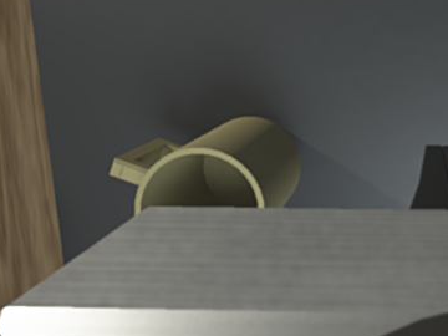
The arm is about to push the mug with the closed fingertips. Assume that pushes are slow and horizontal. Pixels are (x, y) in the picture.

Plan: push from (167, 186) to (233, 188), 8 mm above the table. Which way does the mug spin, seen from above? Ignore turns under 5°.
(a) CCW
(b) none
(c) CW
a
